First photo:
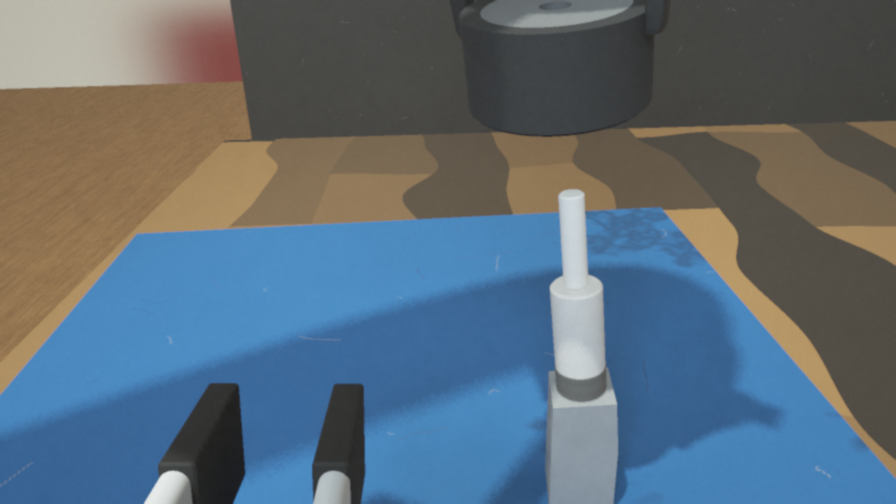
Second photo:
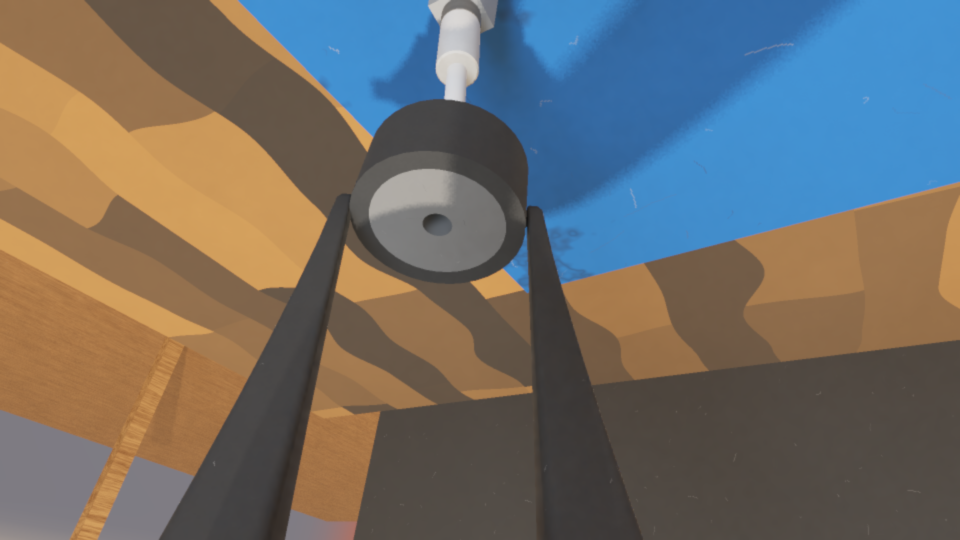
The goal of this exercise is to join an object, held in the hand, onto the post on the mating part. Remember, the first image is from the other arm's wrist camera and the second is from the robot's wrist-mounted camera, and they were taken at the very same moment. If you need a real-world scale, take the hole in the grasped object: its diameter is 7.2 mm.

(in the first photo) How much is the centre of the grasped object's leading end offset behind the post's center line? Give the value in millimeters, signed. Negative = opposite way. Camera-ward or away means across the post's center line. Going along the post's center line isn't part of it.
-3.9
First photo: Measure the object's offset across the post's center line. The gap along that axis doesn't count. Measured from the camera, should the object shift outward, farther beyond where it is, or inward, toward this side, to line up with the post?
Outward
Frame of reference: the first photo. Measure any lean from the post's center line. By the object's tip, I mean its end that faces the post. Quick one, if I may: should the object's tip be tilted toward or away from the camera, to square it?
Toward
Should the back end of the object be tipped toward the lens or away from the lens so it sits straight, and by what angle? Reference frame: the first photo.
Away from the lens, 7°
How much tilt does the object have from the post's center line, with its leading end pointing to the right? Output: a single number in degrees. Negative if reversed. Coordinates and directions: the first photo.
-1
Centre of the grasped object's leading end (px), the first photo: [558, 101]
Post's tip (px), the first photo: [571, 193]
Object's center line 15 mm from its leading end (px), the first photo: [556, 37]
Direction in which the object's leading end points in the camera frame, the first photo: [0.11, 0.84, 0.53]
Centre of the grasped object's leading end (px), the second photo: [448, 169]
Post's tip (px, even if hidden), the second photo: [453, 122]
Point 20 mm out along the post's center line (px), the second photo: [449, 169]
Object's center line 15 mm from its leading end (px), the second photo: [441, 206]
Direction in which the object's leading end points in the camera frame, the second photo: [0.09, -0.73, 0.68]
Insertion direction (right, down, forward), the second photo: [0.02, -0.80, 0.61]
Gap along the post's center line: 24.8 mm
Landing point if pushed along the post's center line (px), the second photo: [453, 110]
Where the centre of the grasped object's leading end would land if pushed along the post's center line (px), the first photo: [564, 199]
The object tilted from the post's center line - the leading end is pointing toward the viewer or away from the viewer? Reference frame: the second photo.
Away
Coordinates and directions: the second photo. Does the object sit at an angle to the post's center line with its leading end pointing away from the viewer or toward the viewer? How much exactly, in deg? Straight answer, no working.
5 degrees away
